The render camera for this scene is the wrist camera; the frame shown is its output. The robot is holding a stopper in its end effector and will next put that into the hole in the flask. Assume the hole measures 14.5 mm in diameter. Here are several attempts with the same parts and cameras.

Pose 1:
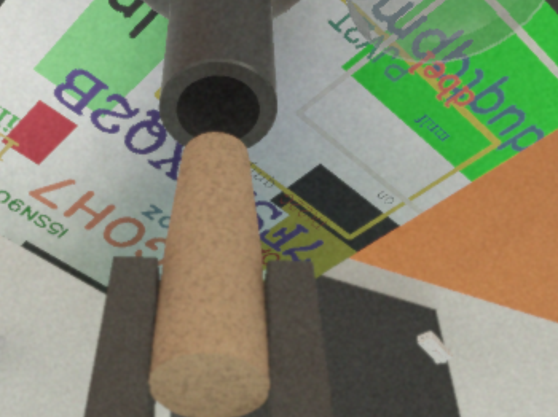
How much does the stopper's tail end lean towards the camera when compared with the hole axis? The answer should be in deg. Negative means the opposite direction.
0.0

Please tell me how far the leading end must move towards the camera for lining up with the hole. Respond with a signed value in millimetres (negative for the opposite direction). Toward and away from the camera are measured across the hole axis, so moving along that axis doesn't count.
0.0

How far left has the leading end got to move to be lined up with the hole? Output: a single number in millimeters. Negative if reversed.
-0.2

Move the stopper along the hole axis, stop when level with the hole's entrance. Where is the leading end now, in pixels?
[216, 110]

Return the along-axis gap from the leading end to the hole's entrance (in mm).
12.9 mm

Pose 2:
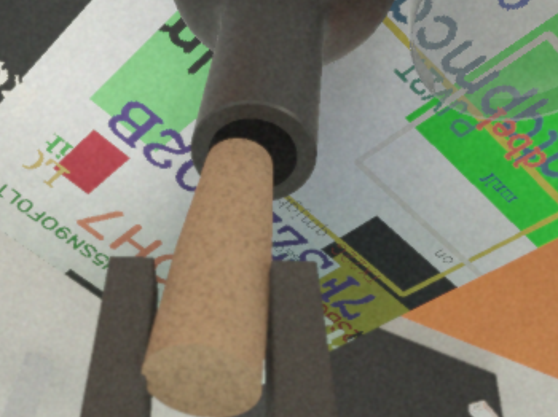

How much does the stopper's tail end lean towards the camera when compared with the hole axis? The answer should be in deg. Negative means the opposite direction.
0.0

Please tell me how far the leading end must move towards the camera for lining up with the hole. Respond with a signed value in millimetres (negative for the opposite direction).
1.4

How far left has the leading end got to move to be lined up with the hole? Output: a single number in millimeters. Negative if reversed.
-1.8

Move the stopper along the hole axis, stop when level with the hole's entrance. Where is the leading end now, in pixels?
[240, 160]

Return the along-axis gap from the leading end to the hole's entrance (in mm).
1.4 mm

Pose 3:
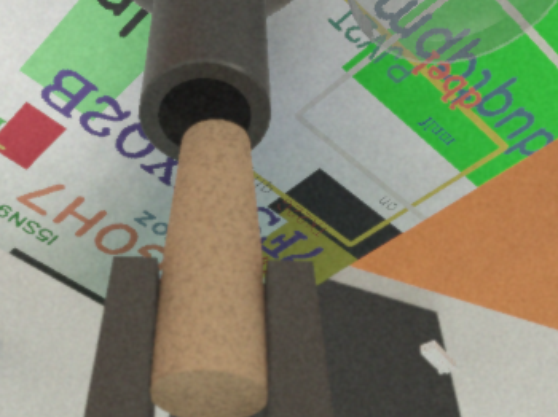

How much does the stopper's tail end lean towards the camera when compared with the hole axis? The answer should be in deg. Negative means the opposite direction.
-7.1

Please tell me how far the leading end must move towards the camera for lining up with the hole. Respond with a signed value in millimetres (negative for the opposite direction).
4.7

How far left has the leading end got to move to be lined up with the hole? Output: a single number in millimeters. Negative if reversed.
1.9

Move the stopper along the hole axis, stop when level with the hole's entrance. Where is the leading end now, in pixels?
[215, 141]

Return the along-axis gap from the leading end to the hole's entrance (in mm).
0.8 mm

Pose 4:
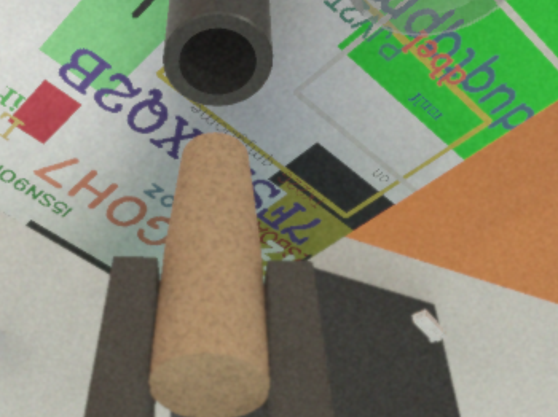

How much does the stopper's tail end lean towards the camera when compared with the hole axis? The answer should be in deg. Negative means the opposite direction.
0.0

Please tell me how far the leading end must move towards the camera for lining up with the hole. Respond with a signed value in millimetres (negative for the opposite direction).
0.0

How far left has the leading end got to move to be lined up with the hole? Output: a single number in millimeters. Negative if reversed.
0.0

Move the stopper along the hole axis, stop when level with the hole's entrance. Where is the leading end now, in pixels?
[217, 62]

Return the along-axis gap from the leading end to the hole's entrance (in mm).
27.8 mm

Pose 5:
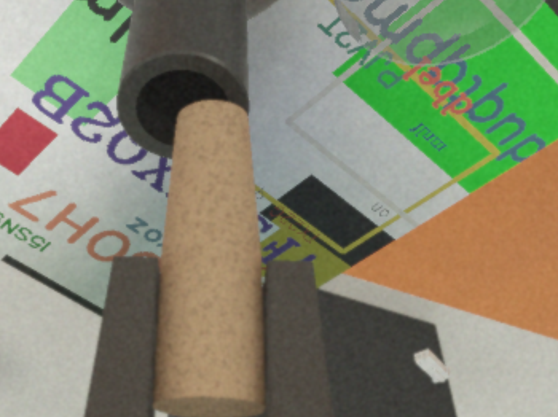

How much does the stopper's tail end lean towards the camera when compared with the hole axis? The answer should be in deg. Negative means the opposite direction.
-21.8

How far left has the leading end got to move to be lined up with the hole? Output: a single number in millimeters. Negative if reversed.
4.7

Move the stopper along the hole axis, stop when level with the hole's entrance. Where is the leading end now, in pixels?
[212, 111]

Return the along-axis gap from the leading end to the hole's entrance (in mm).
2.4 mm

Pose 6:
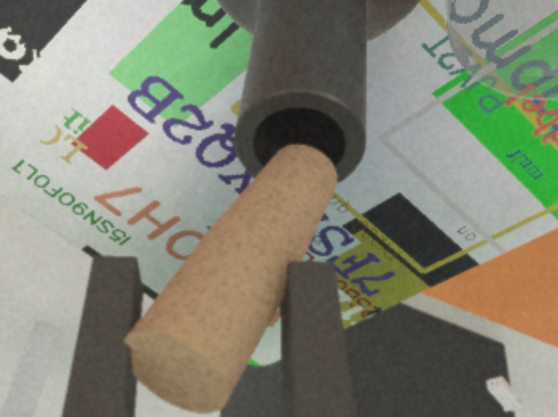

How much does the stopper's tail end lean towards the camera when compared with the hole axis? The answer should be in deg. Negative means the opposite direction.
1.4

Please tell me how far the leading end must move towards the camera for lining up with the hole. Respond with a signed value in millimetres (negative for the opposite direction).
4.1

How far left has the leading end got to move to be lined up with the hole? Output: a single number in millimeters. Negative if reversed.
1.3

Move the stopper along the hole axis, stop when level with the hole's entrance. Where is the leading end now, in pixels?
[305, 165]

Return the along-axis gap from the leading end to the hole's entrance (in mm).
1.9 mm

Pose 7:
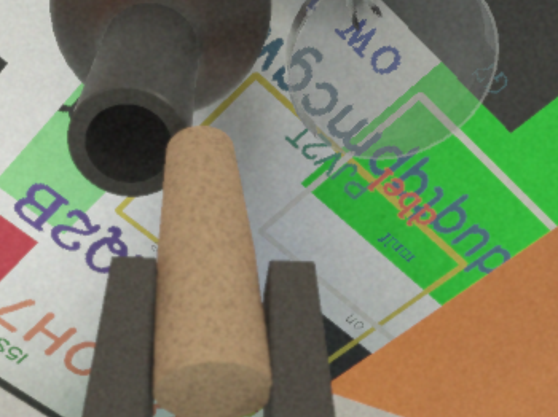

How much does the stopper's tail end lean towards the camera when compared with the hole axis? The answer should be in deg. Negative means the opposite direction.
-15.6

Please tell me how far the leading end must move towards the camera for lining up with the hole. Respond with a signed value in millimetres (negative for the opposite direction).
-2.4

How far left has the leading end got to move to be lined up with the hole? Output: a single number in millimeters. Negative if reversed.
11.7

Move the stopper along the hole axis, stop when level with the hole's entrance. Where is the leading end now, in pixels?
[200, 142]

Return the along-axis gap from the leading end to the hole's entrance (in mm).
3.3 mm

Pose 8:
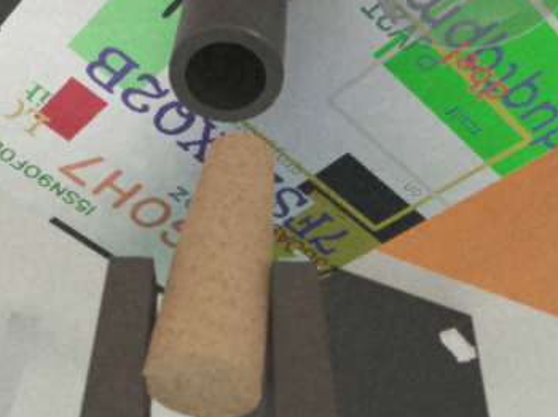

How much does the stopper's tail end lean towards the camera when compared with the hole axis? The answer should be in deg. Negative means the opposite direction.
-0.4

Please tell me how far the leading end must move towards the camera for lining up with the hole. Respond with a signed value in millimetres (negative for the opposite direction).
1.6

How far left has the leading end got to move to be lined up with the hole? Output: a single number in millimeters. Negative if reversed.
4.2

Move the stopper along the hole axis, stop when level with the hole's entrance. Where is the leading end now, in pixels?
[247, 87]

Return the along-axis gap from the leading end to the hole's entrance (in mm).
19.5 mm
